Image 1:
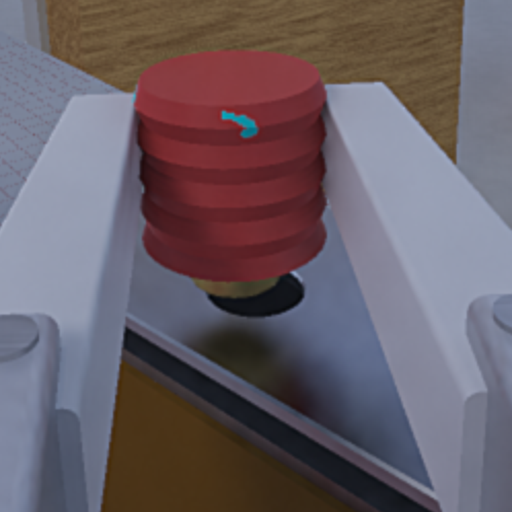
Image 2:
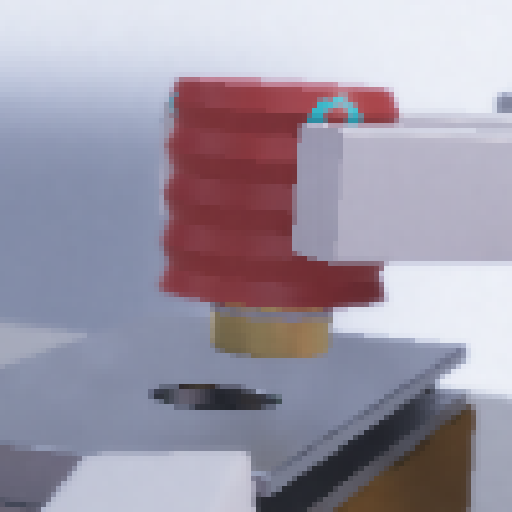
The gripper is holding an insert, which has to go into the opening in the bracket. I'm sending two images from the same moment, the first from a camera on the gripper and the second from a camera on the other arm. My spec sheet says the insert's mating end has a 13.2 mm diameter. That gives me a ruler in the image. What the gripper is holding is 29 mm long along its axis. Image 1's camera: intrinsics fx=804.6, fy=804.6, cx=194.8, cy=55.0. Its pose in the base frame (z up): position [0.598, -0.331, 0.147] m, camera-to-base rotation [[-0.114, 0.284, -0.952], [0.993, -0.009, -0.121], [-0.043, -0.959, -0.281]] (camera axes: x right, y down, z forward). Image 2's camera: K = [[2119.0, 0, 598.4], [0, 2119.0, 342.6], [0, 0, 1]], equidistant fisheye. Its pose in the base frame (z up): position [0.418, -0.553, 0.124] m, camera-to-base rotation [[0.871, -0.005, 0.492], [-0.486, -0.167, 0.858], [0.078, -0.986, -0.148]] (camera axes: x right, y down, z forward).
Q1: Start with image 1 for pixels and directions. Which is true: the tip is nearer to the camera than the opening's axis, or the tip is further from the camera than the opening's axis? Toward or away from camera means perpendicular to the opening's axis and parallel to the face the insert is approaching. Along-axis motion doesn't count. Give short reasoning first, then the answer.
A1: Image 1: tip at (235, 272), opening at (255, 287)
Image 2: tip at (269, 348), opening at (214, 397)
Let g be the gap along the axis, d the offset away from image 1's camera, and s the offset to the right in image 1
s ≈ -2.8 mm
In image 1 it looks 2.1 mm out along the axis: 0.84 g + 0.54 d + 0.01 s = 2.1
In image 2 it looks 5.7 mm across the axis (right is positive): -0.92 d - 0.4 s = 5.7
Solving: g = 5.7 mm, d = -5.0 mm
So: nearer
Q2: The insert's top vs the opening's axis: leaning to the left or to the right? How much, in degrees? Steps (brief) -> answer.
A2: Tip at (235, 272)
20 mm back along its center line: (230, 138)
If it were straight, that would be at (230, 138)
The difference has a component of 0.0 px to the right
At about 7.55 px/mm, that's 0.0 / 7.55 = 0.0 mm
Its top leans asin(0.0 / 20) = 0° that way
So: 0°
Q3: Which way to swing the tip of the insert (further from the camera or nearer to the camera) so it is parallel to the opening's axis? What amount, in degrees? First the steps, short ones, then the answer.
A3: Tip at (235, 272)
20 mm back along its center line: (230, 138)
If it were straight, that would be at (230, 138)
The difference has a component of 0.0 px nearer to the camera
At about 2.88 px/mm, that's 0.0 / 2.88 = 0.0 mm
Its top leans asin(0.0 / 20) = 0° that way
So: 0°
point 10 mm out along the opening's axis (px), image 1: (253, 226)
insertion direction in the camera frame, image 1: [0.04, 0.96, 0.28]
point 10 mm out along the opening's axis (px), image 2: (219, 306)
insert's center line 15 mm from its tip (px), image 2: (277, 211)
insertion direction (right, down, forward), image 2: [-0.08, 0.99, 0.15]
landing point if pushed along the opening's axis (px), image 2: (266, 400)
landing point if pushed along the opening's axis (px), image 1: (236, 307)
